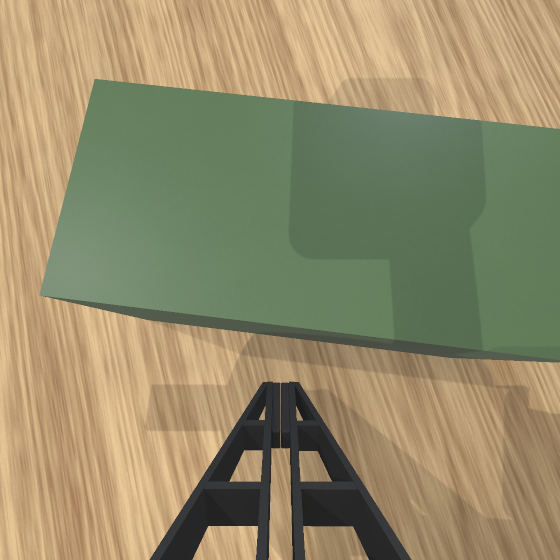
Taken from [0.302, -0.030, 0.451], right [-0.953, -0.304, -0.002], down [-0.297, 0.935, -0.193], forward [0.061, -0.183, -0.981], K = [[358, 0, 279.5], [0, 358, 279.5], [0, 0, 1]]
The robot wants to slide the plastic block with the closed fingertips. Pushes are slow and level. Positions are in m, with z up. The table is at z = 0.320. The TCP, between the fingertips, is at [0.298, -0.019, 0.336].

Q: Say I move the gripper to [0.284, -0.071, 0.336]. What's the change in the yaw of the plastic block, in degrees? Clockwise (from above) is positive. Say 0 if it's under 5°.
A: -31

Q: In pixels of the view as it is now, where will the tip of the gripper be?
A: [368, 249]

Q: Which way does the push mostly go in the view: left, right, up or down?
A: up
